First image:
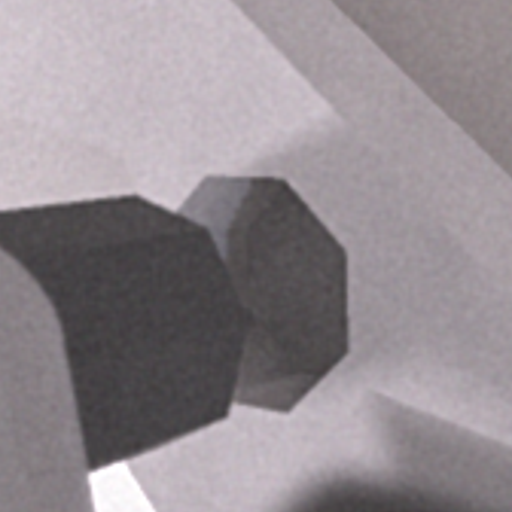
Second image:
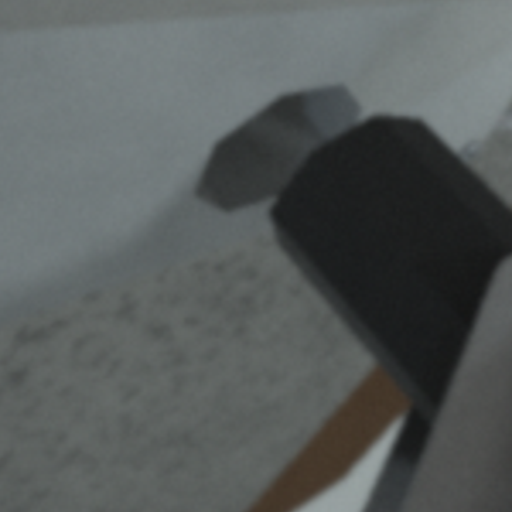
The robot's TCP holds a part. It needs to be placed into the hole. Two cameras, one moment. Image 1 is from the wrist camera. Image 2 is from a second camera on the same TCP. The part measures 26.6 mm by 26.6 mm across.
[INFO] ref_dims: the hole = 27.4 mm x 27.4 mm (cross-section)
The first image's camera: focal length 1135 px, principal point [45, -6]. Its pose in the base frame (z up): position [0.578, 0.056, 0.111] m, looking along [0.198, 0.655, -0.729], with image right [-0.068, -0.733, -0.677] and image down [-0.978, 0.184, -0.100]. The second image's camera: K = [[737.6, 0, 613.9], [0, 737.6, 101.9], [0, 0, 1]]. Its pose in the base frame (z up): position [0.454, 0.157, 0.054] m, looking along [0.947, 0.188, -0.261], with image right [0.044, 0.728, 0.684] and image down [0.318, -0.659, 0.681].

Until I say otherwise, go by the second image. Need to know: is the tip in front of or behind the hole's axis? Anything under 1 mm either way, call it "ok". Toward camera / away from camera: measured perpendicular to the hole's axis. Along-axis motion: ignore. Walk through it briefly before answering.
The second image: tip at [348, 176], hole at [284, 148]
The first image: tip at [152, 317], hole at [245, 289]
Let g be the gap along the axis, d the offset away from the second image's camera, and s the offset to the right in the second image
s ≈ 4.8 mm
In the second image it looks 9.2 mm out along the axis: 0.88 g + 0.48 d - 0.01 s = 9.2
In the first image it looks 1.4 mm across the axis (down is positive): -0.96 d - 0.28 s = 1.4
Solving: g = 12.1 mm, d = -2.9 mm
Final answer: in front
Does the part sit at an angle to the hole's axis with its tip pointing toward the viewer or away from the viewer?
away
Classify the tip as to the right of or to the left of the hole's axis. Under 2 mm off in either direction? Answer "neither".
right
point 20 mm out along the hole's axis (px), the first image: [145, 306]
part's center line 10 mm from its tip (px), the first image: [94, 331]
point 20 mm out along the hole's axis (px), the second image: [356, 237]
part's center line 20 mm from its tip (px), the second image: [429, 264]
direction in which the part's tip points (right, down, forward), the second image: [-0.72, -0.63, 0.30]
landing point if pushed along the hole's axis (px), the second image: [304, 124]
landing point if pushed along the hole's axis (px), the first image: [211, 307]
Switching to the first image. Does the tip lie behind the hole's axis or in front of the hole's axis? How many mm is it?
5.4 mm behind
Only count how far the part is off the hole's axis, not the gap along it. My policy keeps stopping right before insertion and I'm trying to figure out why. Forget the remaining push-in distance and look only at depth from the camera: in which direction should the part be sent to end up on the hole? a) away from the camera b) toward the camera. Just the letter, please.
b
